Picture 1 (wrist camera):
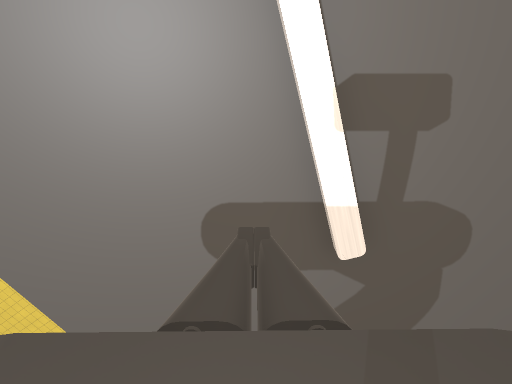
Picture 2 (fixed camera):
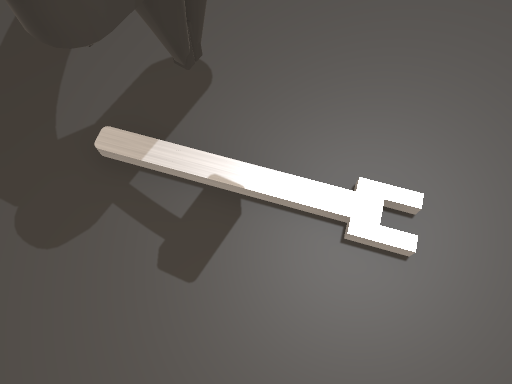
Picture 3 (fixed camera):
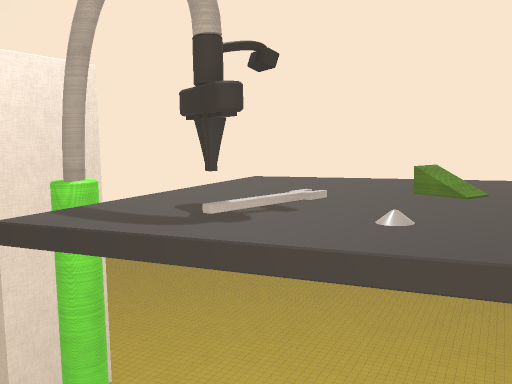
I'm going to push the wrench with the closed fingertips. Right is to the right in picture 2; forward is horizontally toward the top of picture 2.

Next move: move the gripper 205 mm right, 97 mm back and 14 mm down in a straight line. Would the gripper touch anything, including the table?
No.
